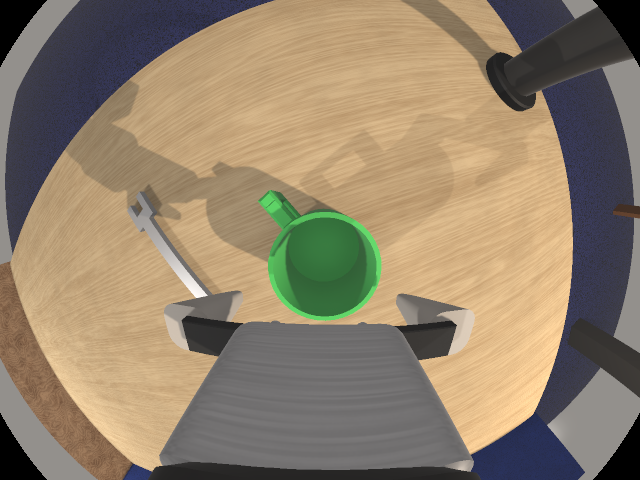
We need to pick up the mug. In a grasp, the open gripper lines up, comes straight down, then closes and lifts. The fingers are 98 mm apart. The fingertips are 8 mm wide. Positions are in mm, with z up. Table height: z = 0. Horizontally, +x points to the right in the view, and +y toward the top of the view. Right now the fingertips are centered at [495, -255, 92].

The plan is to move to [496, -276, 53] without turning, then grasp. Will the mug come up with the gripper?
No

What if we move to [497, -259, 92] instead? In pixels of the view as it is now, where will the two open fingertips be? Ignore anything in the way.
[246, 302] and [398, 305]

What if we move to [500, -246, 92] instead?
[249, 283] and [405, 285]

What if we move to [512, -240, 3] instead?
[287, 247] and [385, 248]

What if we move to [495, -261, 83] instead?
[248, 299] and [391, 302]

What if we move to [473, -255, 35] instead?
[240, 270] and [351, 273]

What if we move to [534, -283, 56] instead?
[307, 312] and [422, 309]

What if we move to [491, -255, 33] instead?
[259, 270] and [370, 272]
